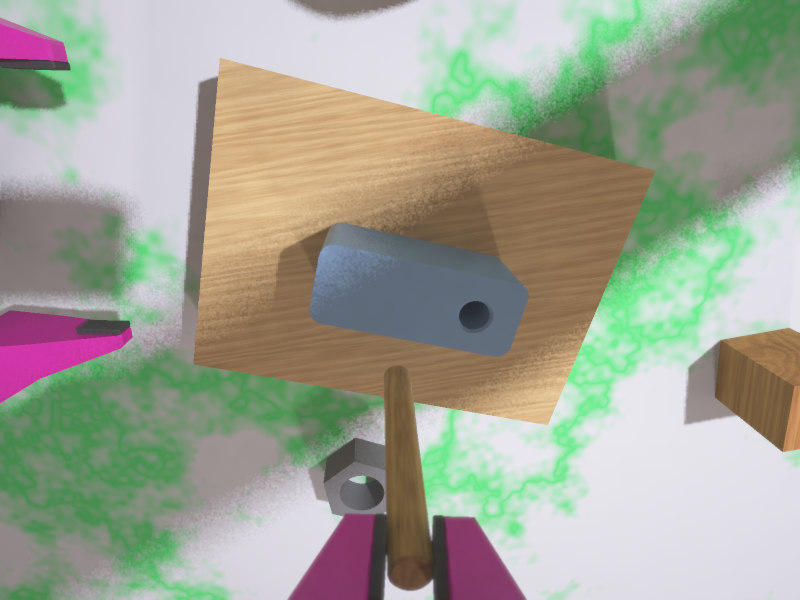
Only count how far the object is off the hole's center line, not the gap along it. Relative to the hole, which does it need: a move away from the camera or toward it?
toward
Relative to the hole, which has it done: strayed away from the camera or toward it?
away
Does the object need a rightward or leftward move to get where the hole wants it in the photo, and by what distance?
Rightward, 31.5 mm
